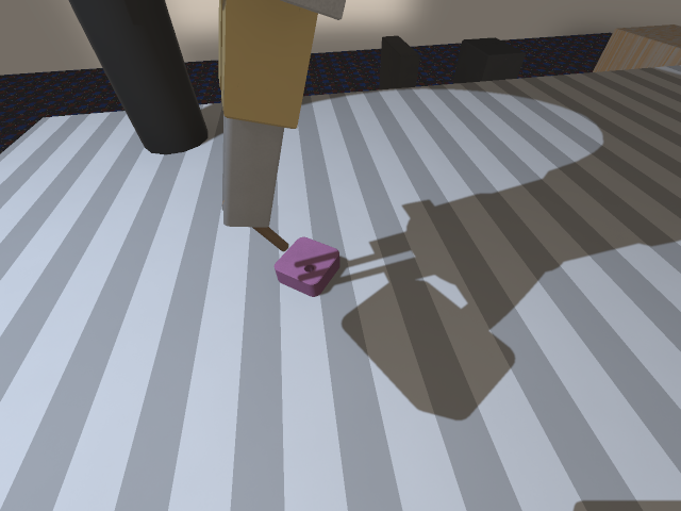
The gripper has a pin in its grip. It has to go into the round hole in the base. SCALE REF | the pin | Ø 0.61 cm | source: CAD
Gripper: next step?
Tilt the pin's rear end 27.6° right and 3.5° farther from the camera, pivoting on its lower end. Shift the pin 12 mm right and 3 mm farther from the camera. Then slide it straight in.
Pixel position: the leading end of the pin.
[284, 247]
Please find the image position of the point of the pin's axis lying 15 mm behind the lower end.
[268, 234]
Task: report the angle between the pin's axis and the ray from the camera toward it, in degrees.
50.7
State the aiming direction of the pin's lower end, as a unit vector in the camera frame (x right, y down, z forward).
[0.45, 0.45, 0.77]
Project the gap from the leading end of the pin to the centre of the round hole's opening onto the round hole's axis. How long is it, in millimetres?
26 mm
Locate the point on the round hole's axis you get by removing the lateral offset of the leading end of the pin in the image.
[304, 240]
